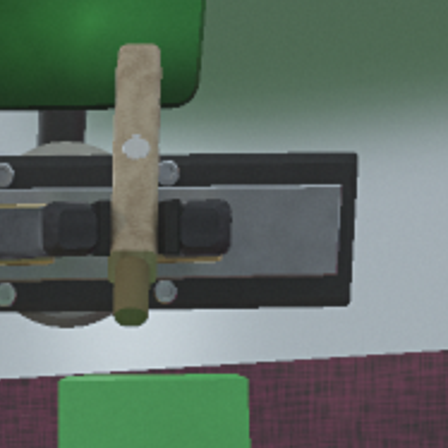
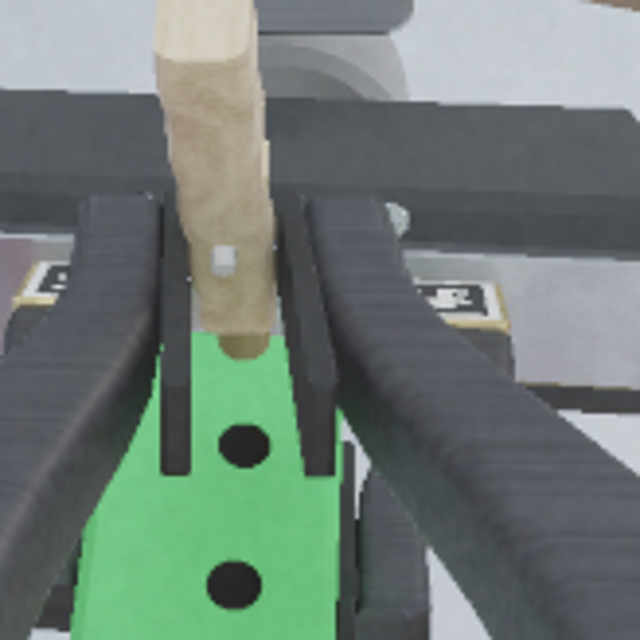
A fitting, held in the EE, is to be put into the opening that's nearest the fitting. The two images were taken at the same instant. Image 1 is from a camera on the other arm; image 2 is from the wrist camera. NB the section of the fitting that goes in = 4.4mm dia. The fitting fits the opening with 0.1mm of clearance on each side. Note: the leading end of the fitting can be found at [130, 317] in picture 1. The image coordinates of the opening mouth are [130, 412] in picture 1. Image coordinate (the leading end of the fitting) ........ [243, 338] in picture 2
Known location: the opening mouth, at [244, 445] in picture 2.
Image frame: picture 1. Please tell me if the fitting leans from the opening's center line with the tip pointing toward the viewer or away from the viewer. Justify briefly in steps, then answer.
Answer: Tip at [130, 317]
30 mm back along its center line: [136, 135]
If it were straight, that would be at [128, 110]
The difference has a component of 22.6 px away from the viewer
At about 4.77 px/mm, that's 22.6 / 4.77 = 4.7 mm
Its tail end leans asin(4.7 / 30) = 9° that way, so its tip points toward the viewer
Answer: toward
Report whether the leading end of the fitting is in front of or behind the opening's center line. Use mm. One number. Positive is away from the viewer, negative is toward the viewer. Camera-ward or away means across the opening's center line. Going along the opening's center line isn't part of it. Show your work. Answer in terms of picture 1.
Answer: Picture 1: tip at [130, 317], opening at [130, 412]
Picture 2: tip at [243, 338], opening at [244, 445]
Let g be the gap along the axis, d the offset away from picture 1's camera, and s the offset to the right in picture 1
s ≈ 0.2 mm
In picture 1 it looks 11.8 mm out along the axis: 0.93 g - 0.38 d = 11.8
In picture 2 it looks 8.7 mm out along the axis: 0.53 g - 0.84 d + 0.08 s = 8.7
Solving: g = 11.4 mm, d = -3.1 mm
Answer: -3.1
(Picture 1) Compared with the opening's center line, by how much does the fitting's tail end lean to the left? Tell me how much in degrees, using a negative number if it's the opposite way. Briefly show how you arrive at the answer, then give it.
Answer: Tip at [130, 317]
30 mm back along its center line: [136, 135]
If it were straight, that would be at [128, 110]
The difference has a component of 7.9 px to the right
At about 7.49 px/mm, that's 7.9 / 7.49 = 1.1 mm
Its tail end leans asin(1.1 / 30) = 2° that way, so its tip points to the left
Answer: -2
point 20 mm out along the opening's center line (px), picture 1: [128, 268]
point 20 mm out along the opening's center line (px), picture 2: [241, 306]
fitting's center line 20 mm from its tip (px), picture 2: [227, 214]
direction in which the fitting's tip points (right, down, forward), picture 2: [0.15, 0.51, 0.84]
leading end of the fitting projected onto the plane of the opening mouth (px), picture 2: [245, 415]
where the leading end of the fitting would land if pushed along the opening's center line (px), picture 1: [131, 403]
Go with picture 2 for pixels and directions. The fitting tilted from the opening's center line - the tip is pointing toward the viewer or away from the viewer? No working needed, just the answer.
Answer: away
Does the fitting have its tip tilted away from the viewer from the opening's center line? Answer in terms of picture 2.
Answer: yes
